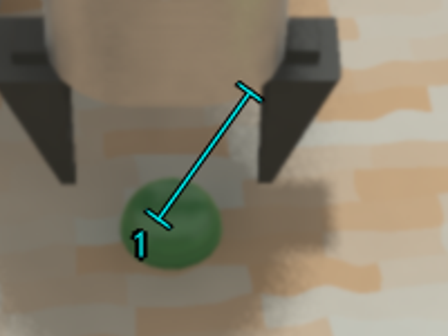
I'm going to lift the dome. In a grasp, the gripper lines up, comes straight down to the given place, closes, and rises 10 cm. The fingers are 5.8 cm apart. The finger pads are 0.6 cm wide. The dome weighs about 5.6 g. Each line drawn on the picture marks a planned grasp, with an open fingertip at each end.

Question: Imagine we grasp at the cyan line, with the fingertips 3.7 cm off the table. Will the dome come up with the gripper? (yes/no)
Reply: no
